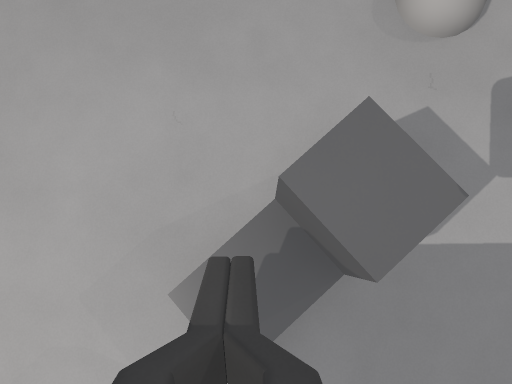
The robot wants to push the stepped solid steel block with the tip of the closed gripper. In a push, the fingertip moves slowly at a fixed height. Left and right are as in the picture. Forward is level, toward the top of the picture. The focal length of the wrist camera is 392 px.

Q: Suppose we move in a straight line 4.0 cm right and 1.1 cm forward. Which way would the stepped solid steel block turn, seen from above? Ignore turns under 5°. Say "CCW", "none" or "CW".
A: CCW

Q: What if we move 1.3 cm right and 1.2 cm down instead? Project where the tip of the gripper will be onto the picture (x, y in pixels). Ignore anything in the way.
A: (273, 283)

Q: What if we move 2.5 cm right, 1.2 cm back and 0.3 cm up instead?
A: (318, 329)

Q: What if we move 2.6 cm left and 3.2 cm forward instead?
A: (150, 182)
